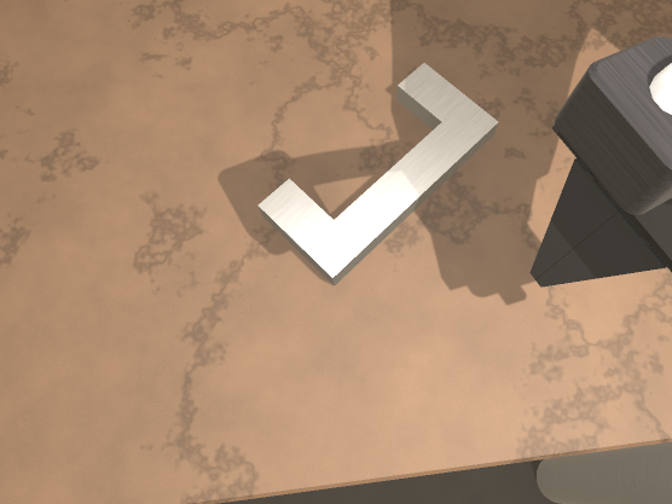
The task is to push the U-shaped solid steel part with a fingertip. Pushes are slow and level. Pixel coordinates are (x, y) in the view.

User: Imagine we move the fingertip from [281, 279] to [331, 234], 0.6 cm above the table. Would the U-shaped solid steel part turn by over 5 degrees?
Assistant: No.
